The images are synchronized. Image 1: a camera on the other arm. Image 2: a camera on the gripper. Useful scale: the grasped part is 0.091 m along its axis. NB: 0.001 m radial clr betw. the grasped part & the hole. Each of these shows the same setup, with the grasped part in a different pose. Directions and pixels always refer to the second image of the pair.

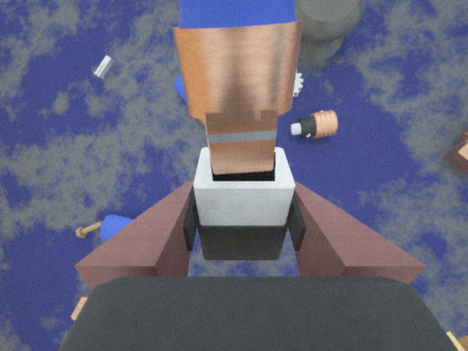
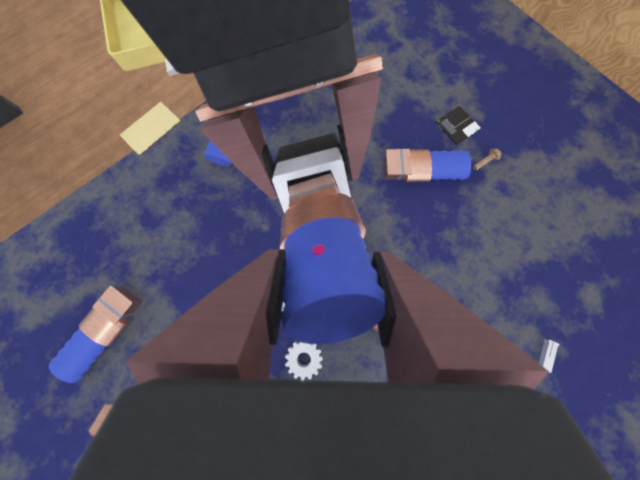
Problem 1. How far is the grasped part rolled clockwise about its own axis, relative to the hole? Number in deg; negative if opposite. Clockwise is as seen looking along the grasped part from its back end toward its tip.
-3

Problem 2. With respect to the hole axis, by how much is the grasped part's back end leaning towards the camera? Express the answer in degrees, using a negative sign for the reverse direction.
+1

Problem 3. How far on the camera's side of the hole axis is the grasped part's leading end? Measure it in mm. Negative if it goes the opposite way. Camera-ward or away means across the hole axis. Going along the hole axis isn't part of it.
0

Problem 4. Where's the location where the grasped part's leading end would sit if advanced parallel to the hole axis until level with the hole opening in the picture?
[314, 192]

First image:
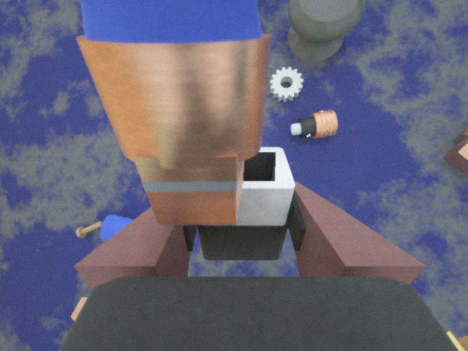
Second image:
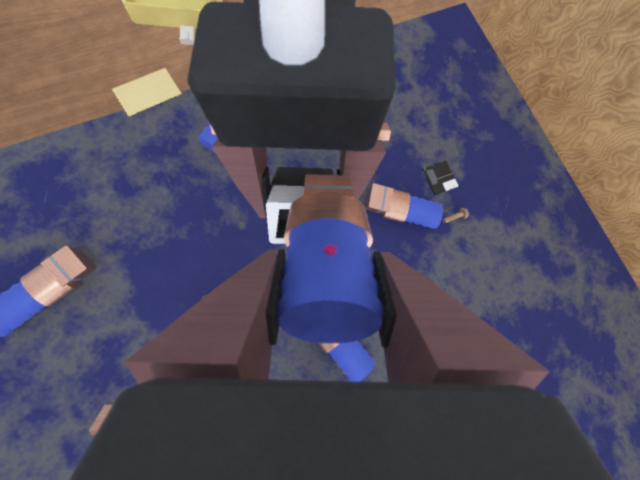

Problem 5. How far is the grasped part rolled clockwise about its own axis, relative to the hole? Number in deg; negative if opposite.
-1

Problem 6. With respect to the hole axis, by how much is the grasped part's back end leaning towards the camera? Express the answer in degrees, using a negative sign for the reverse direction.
0

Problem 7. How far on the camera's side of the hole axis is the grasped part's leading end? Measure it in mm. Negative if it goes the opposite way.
+26

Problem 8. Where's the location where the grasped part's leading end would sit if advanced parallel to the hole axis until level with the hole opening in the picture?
[327, 188]
